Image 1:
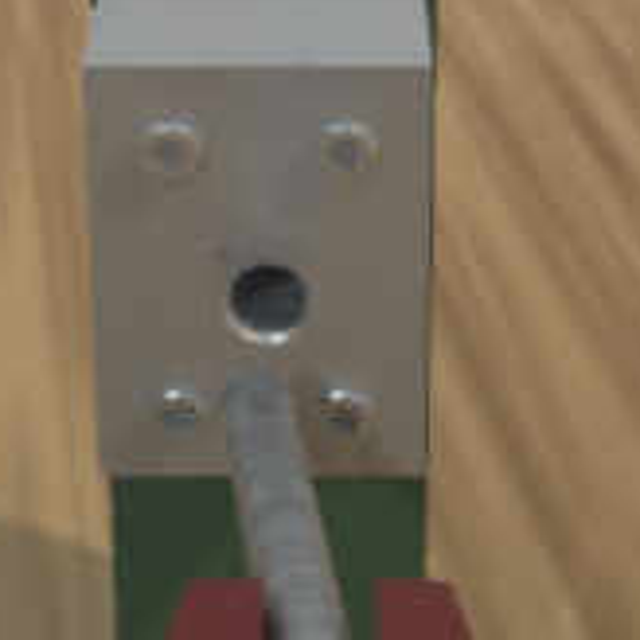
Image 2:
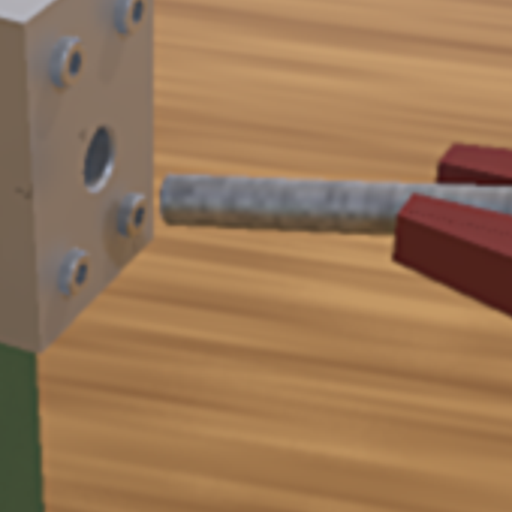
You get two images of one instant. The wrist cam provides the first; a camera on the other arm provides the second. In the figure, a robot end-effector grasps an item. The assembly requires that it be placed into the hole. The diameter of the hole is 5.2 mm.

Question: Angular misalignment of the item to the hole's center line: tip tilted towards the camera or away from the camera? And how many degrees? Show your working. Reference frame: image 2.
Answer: If it were straight, the item would be seen about 67° from end-on
It's seen about 70° from end-on
Its rear end leans 70 - 67 = 3° away from the camera, so its tip points towards the camera
Answer: towards, 3 degrees
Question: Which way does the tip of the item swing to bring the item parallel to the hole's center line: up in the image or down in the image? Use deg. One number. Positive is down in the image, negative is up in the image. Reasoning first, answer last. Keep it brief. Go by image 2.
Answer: Tip at (167, 199)
10 mm back along its center line: (278, 204)
If it were straight, that would be at (272, 227)
The difference has a component of 23.8 px up in the image
At about 12.06 px/mm, that's 23.8 / 12.06 = 2.0 mm
Its rear end leans asin(2.0 / 10) = 12° that way, so its tip points down in the image
Answer: -12
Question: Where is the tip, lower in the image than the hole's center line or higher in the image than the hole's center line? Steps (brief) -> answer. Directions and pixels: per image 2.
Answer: Tip at (167, 199), hole at (100, 158)
Gap along the axis ≈ 6.9 mm
Pushed straight in, it lands at (96, 180)
Its miss has a component of 22.2 px down in the image
Scale that way ≈ 11.67 px/mm
Offset = 22.2 / 11.67 = 1.9 mm
Answer: lower
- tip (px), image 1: (253, 396)
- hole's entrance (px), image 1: (268, 304)
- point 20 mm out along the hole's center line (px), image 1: (259, 524)
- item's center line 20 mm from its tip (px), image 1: (296, 598)
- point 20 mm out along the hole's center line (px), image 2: (311, 214)
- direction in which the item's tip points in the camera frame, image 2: [-0.94, -0.10, 0.31]
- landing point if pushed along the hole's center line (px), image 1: (256, 327)
